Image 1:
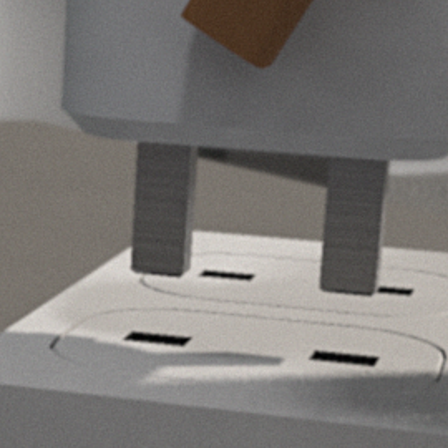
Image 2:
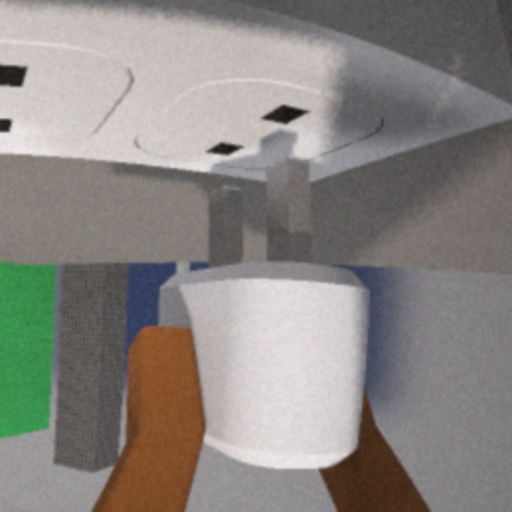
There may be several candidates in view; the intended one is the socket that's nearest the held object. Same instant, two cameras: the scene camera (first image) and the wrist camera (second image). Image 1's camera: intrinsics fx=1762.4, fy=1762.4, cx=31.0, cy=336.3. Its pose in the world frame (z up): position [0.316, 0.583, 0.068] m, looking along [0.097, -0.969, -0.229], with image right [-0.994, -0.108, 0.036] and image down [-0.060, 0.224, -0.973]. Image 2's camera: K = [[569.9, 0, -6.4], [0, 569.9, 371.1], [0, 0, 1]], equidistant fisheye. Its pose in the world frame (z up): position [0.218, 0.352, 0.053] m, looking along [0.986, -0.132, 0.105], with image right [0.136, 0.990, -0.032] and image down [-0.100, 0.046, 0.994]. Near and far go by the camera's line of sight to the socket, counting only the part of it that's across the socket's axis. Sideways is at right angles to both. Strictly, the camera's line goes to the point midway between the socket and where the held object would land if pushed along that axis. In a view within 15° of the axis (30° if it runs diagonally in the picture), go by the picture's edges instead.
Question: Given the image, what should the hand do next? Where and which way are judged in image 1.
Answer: It's lined up and straight, so guide it straight in.
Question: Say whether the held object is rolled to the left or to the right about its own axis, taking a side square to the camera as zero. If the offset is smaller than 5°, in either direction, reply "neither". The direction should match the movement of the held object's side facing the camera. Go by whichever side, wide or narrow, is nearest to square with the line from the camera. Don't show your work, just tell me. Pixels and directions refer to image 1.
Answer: left
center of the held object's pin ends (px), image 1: [253, 282]
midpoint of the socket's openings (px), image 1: [249, 348]
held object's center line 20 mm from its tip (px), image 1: [265, 109]
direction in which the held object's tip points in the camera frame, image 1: [-0.04, 0.97, 0.23]
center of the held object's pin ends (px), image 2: [253, 177]
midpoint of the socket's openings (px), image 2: [251, 133]
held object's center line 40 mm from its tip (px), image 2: [245, 415]
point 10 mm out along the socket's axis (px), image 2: [253, 189]
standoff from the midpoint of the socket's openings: 7.8 mm
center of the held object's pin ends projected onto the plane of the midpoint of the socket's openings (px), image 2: [251, 133]
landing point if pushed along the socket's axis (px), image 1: [248, 348]
